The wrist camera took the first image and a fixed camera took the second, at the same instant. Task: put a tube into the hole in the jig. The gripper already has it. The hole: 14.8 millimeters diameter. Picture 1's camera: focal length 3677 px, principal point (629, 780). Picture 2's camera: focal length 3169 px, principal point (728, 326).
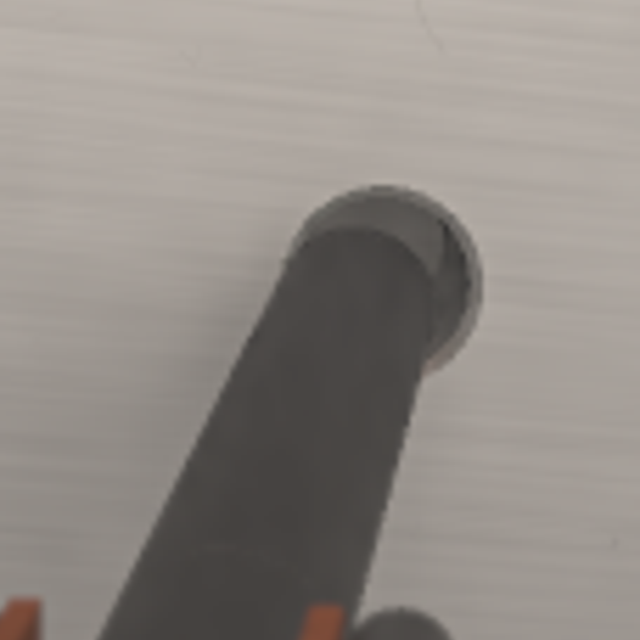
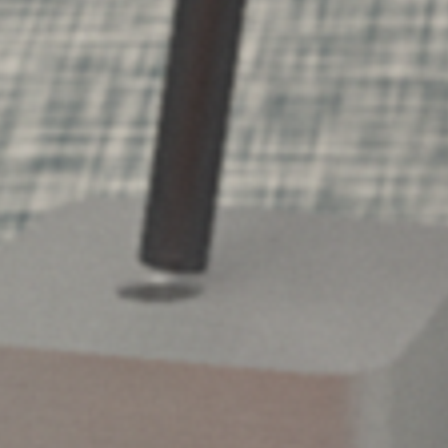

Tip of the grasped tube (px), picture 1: (356, 307)
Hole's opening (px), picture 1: (382, 287)
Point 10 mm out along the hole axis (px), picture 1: (392, 307)
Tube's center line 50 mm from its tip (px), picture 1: (302, 448)
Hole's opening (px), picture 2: (158, 289)
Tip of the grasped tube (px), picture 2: (172, 263)
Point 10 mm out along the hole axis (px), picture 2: (158, 237)
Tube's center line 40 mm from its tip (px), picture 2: (203, 55)
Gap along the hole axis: 4.9 mm
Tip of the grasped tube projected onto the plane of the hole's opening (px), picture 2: (172, 288)
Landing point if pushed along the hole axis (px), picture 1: (352, 297)

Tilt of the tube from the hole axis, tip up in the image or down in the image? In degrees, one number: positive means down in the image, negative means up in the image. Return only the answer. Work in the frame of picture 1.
-2

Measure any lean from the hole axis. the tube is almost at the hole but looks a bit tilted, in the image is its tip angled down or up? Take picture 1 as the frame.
its tip is angled up.

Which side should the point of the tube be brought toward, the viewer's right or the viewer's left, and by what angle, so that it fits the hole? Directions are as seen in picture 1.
The viewer's left, 8°

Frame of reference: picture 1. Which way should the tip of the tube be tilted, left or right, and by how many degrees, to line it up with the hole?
Left, 8 degrees

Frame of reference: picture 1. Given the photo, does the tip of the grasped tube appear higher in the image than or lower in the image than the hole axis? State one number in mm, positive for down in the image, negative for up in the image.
0.8
